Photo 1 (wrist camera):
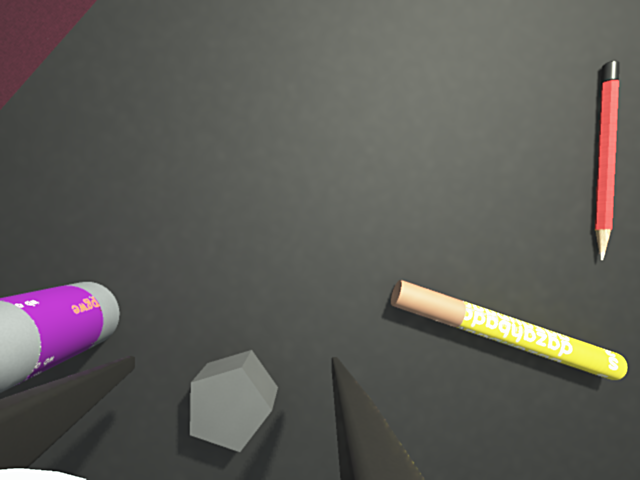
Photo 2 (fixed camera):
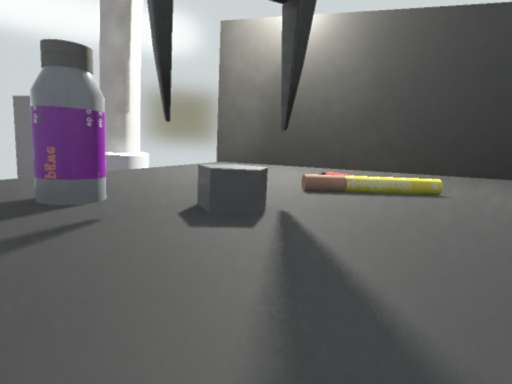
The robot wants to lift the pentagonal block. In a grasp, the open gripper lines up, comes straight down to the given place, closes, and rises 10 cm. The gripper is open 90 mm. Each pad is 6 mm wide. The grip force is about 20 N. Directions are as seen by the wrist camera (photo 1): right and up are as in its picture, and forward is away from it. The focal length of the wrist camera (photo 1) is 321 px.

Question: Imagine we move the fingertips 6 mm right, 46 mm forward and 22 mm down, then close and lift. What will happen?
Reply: It's held firmly, and lifts cleanly.

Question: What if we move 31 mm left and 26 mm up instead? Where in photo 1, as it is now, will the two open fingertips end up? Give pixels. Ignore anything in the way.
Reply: [66, 304] and [263, 306]

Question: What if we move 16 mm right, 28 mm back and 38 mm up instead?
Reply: [134, 288] and [377, 289]
